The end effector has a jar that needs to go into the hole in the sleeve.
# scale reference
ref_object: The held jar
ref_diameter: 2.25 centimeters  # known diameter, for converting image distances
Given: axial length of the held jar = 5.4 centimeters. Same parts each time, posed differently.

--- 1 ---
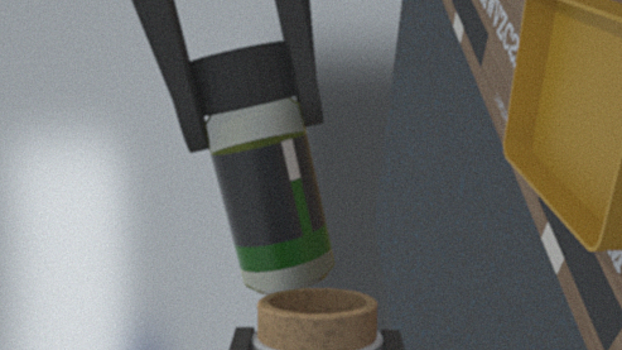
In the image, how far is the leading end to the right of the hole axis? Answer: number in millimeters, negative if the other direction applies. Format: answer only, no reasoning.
-6
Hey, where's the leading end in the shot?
(291, 279)
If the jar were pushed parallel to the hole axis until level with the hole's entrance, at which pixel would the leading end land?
(291, 299)

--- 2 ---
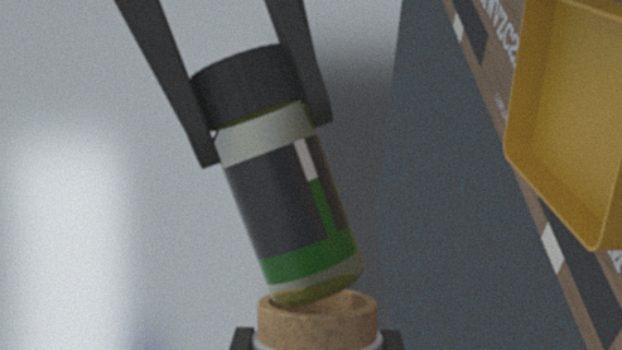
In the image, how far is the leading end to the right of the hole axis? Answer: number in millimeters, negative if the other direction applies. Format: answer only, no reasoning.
+1
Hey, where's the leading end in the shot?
(321, 290)
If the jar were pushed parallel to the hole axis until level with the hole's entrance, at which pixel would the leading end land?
(321, 307)

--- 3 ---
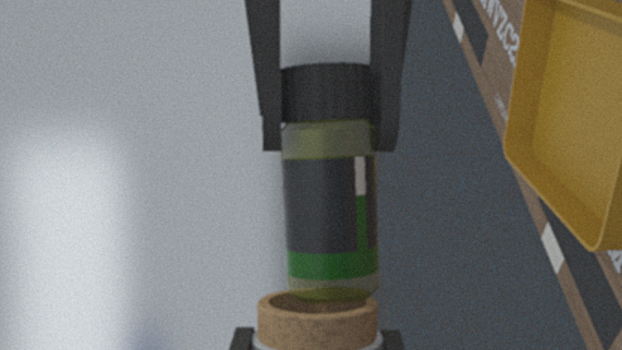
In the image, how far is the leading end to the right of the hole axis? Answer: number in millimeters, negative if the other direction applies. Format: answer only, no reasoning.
+4
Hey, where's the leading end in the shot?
(333, 295)
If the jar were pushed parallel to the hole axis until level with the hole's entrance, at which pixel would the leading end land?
(333, 297)

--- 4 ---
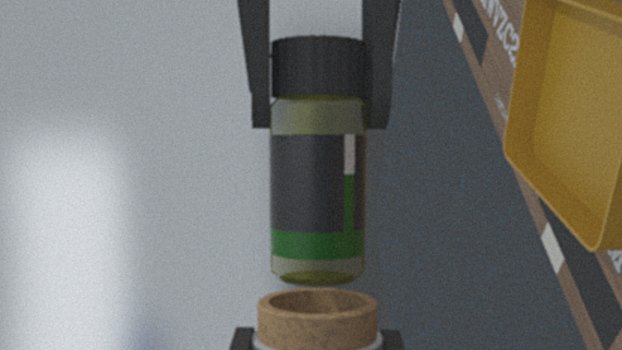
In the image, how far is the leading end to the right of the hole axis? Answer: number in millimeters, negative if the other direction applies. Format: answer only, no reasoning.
0
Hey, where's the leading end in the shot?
(317, 277)
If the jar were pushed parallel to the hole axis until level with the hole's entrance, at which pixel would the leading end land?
(317, 301)

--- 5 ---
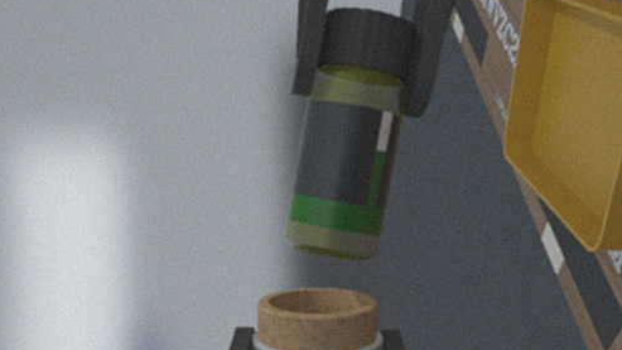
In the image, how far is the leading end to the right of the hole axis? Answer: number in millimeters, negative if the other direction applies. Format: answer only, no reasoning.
+3
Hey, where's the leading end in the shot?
(329, 252)
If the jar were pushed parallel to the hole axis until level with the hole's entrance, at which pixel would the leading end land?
(328, 300)
